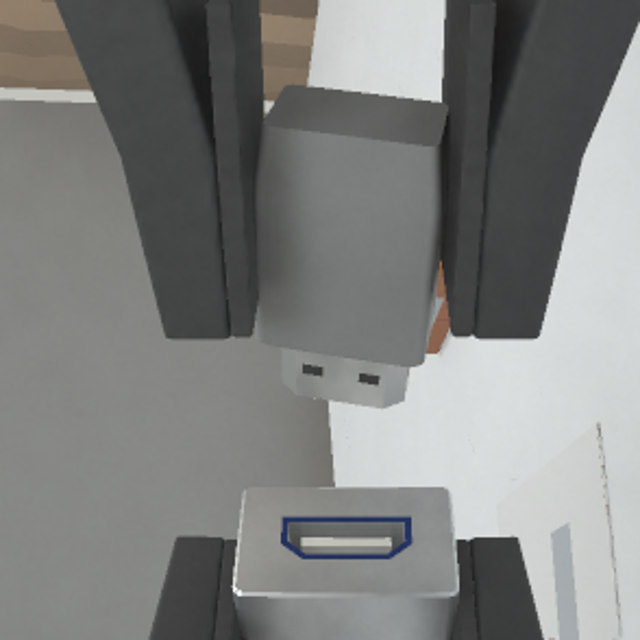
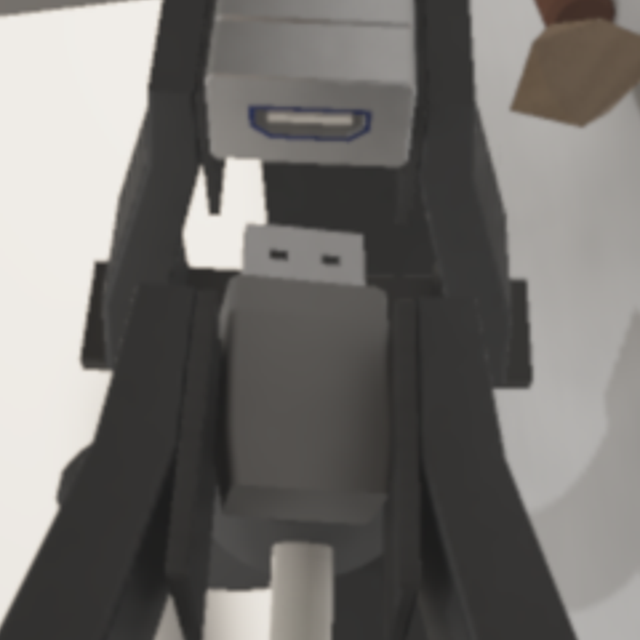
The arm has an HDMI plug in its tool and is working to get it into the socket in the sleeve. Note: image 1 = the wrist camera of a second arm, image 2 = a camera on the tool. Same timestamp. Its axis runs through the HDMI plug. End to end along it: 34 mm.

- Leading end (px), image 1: [343, 390]
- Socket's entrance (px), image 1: [346, 538]
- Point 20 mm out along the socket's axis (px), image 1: [344, 423]
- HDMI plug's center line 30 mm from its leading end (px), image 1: [356, 152]
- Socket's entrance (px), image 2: [309, 124]
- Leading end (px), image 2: [301, 237]
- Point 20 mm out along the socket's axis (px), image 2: [302, 248]
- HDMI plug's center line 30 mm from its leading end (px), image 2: [303, 469]
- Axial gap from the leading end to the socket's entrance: 21.2 mm
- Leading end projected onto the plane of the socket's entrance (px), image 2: [308, 103]
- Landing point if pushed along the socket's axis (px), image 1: [345, 512]
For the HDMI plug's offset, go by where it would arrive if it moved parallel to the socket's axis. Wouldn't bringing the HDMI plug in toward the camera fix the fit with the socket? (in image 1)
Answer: Yes
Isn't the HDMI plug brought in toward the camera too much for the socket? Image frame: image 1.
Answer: No
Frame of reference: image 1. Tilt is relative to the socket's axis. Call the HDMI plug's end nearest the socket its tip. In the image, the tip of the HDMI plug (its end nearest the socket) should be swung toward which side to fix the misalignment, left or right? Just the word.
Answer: right
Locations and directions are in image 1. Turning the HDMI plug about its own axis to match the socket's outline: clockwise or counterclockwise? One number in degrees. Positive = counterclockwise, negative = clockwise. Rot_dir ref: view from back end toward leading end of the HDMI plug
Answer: 10.3
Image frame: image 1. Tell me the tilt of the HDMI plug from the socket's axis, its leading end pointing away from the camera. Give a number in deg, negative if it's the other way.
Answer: 0.2
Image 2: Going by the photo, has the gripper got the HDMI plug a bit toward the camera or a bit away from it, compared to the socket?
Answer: A bit toward the camera, 4.2 mm.
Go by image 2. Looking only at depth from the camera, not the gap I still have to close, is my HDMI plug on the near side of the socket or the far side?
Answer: It's on the near side.
